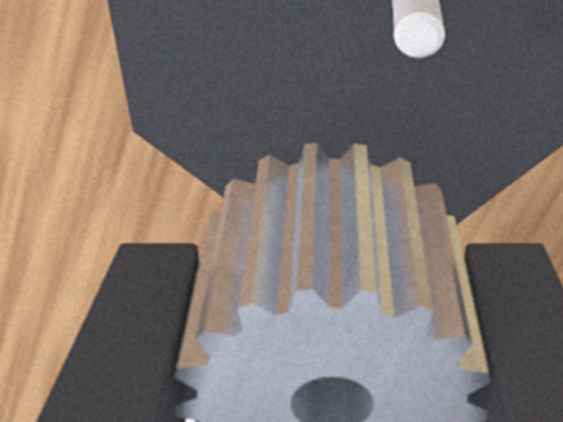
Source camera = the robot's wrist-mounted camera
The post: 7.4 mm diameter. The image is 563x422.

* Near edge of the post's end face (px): (420, 21)
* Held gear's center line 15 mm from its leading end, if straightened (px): (323, 348)
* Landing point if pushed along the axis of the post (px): (342, 108)
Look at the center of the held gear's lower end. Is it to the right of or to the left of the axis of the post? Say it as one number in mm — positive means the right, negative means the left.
-11.7
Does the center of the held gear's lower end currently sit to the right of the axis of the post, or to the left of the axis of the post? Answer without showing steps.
Left
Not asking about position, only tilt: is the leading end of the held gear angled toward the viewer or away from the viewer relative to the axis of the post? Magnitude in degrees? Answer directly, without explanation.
Toward, 1°
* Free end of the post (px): (419, 38)
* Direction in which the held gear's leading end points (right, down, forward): [0.00, -0.46, 0.89]
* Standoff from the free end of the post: 30.7 mm
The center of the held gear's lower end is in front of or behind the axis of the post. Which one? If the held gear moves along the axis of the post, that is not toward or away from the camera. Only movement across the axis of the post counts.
Behind
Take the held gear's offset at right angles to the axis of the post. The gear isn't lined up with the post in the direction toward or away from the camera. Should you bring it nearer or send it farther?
Nearer
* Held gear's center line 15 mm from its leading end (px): (332, 350)
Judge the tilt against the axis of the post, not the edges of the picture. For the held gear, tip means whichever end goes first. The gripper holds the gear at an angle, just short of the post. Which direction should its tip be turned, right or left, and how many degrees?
Right, 3 degrees
